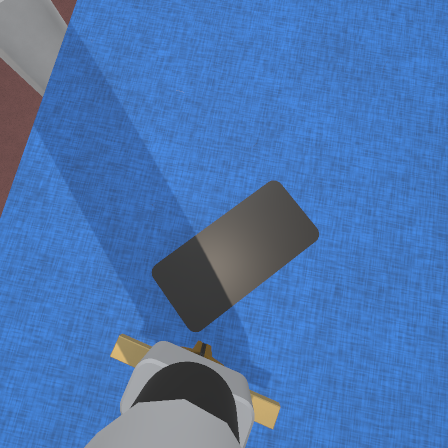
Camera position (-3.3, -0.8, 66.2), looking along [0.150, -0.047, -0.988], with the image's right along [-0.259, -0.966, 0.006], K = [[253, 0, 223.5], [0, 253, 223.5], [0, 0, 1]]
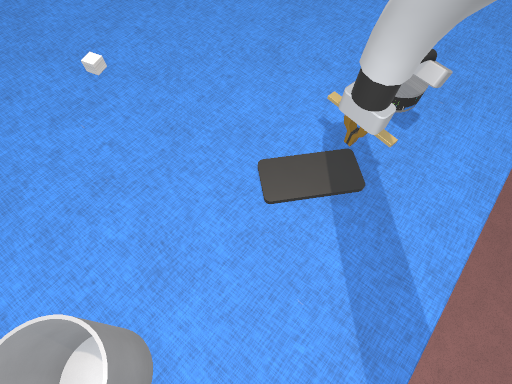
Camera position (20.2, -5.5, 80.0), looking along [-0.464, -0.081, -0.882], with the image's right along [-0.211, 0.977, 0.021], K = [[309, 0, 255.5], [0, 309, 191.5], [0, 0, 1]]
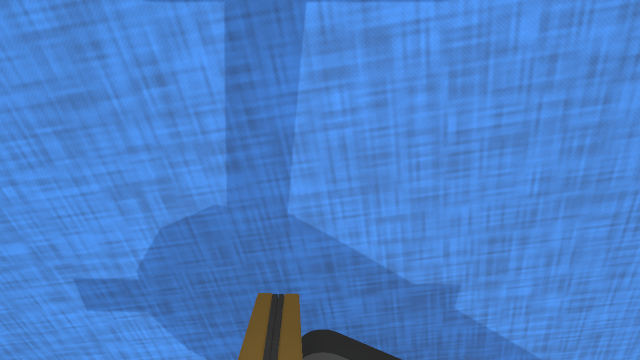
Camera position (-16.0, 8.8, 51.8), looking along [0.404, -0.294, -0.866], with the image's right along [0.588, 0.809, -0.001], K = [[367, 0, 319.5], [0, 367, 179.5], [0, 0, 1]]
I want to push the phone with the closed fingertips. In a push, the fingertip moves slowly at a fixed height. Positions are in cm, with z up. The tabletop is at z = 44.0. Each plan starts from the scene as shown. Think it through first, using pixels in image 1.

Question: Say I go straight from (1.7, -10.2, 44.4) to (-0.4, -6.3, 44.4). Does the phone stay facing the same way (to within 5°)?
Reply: Center of mass: (236, 252)
Path: (309, 182) to (275, 215)
The line of the push goes through the center of mass.
That leaves almost no lever to turn it.
Answer: Yes.

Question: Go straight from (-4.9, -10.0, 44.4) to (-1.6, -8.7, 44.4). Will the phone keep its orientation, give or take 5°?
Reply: Center of mass: (236, 252)
Path: (331, 254) to (304, 221)
Looking along the push, its line passes 6.5 cm right of the center of mass.
Pushing on the right turns it counterclockwise.
Answer: No.

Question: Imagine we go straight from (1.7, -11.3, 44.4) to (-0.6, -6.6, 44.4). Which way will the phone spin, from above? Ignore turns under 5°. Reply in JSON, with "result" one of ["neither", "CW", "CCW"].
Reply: Center of mass: (236, 252)
Path: (320, 179) to (278, 216)
The line of the push goes through the center of mass.
That leaves almost no lever to turn it.
Answer: {"result": "neither"}

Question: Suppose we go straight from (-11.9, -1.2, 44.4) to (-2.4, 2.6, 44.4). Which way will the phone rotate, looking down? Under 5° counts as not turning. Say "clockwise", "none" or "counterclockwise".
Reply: Center of mass: (236, 252)
Path: (255, 367) to (181, 264)
Looking along the push, its line passes 4.3 cm left of the center of mass.
Pushing on the left turns it clockwise.
Answer: clockwise

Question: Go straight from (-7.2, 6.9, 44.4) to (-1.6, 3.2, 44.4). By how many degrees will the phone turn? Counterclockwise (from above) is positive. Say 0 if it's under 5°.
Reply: Center of mass: (236, 252)
Path: (143, 336) to (172, 256)
Looking along the push, its line passes 5.1 cm left of the center of mass.
Pushing on the left turns it clockwise.
Answer: -18
